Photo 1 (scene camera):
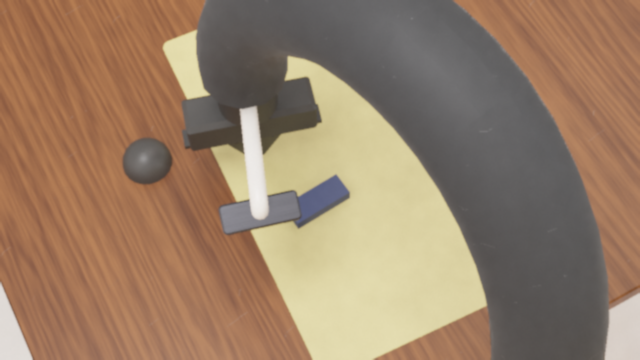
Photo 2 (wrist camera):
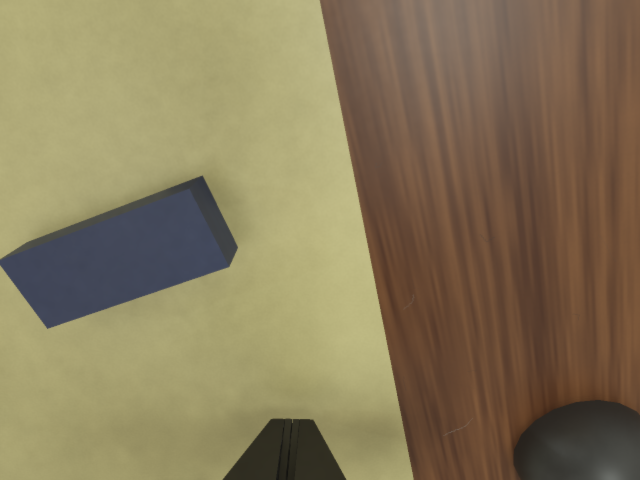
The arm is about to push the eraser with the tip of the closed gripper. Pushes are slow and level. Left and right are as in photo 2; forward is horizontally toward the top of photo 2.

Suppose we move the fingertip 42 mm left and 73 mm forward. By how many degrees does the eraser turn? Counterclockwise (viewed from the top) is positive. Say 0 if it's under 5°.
31

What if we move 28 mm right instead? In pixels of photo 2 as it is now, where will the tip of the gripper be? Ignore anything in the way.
(374, 424)
